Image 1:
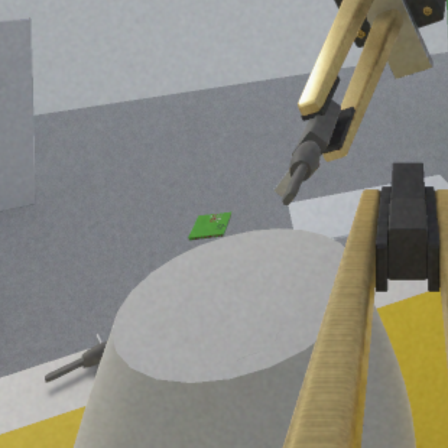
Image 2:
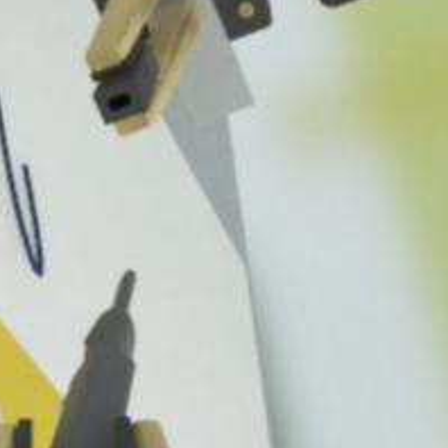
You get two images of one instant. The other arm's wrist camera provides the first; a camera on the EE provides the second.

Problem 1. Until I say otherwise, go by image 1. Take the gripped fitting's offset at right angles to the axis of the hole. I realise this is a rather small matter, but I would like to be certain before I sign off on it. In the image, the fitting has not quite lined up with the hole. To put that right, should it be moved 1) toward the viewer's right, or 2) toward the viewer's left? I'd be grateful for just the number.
1

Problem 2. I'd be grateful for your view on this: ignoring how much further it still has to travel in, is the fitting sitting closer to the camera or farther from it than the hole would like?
farther

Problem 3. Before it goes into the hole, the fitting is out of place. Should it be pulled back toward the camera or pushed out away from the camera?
Pulled back
